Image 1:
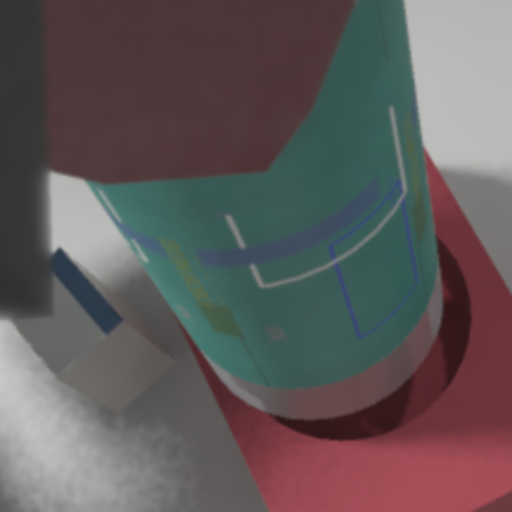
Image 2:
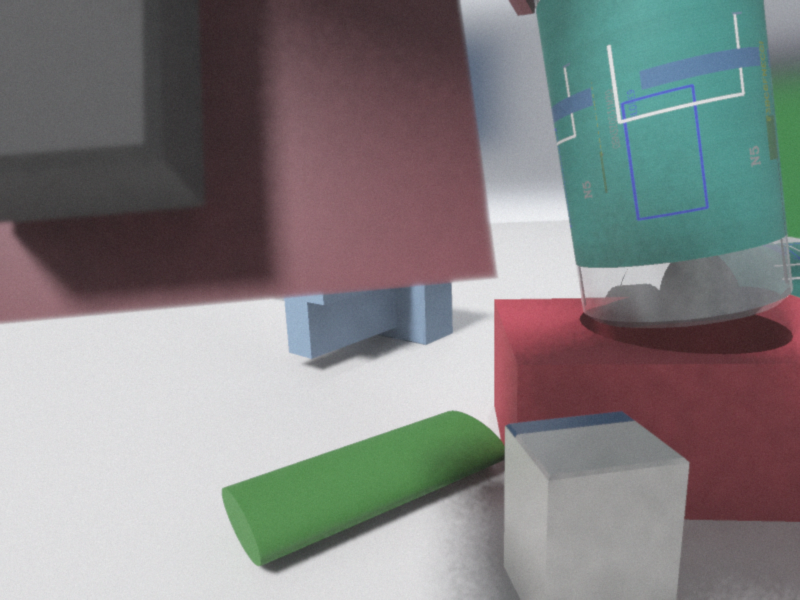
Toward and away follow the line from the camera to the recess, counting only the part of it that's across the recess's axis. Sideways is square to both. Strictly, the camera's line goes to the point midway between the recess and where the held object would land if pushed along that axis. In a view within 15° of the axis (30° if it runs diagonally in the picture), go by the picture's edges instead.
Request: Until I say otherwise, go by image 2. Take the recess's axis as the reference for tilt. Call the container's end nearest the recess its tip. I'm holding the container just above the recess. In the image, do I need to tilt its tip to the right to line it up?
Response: No
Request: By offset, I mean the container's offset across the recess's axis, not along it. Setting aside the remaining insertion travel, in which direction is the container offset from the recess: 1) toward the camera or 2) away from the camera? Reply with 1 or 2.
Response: 1
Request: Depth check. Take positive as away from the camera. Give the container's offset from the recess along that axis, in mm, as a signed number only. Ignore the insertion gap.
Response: -3.9
